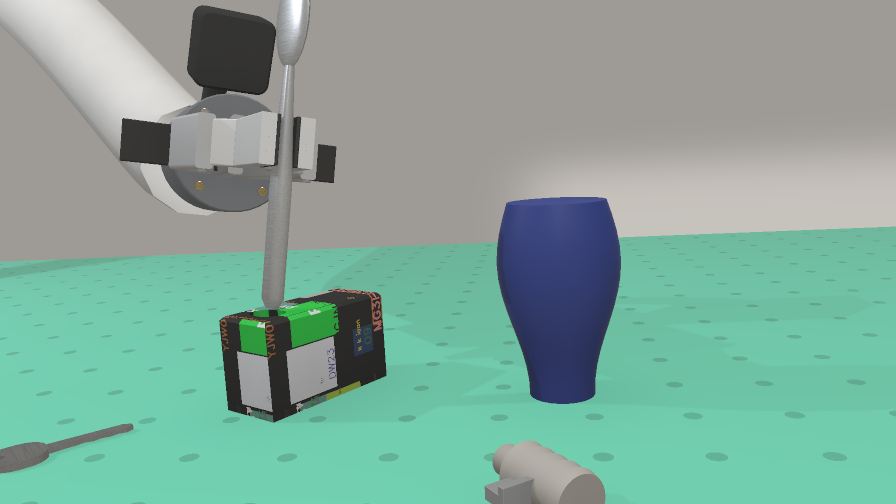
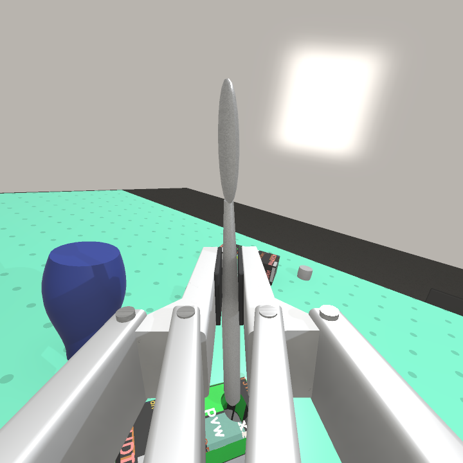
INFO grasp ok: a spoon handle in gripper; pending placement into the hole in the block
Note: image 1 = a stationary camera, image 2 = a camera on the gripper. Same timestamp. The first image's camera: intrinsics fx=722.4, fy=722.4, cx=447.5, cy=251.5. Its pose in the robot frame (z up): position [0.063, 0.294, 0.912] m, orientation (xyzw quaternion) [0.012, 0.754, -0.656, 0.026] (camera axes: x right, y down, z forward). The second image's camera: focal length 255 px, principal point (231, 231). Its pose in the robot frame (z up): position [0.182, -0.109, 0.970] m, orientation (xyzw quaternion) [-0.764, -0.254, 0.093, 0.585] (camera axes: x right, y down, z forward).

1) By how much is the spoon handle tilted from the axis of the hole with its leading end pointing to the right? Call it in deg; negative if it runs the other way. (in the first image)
-9.0
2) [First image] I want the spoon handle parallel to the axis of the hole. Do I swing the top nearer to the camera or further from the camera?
Nearer
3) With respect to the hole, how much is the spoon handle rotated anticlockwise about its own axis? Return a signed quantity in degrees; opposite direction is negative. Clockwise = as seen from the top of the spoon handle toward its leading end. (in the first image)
-12.7
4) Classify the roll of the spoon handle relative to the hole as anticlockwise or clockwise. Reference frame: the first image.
Clockwise
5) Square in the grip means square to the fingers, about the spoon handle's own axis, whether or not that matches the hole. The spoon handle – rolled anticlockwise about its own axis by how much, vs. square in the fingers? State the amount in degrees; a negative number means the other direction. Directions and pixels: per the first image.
+11.2
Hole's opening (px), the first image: (267, 313)
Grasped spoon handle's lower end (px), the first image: (271, 307)
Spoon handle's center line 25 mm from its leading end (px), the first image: (276, 250)
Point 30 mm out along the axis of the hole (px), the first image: (261, 245)
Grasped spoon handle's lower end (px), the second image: (232, 399)
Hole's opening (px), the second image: (234, 405)
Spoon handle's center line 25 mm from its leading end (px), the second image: (231, 361)
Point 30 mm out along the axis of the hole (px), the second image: (244, 359)
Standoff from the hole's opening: 2 mm
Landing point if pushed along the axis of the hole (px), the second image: (231, 402)
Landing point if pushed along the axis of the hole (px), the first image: (272, 312)
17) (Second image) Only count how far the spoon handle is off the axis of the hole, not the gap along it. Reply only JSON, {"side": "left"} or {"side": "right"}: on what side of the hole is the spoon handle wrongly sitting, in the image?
{"side": "left"}
